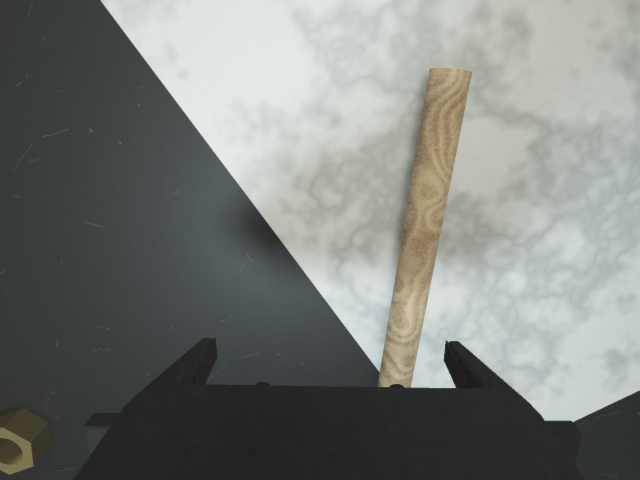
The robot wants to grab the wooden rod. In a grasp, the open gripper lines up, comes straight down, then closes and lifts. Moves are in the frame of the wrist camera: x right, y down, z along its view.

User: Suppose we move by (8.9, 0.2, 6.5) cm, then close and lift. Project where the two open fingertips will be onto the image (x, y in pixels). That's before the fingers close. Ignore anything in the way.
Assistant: (410, 319) and (572, 320)

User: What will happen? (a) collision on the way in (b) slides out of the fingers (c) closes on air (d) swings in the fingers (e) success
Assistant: a

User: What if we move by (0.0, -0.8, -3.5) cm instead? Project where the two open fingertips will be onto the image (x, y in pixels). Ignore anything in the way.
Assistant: (186, 350) and (481, 354)

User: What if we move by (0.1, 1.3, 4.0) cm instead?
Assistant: (240, 351) and (421, 353)

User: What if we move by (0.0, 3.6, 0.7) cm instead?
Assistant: (220, 432) and (439, 436)

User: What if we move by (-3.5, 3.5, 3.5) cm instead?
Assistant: (162, 403) and (347, 406)
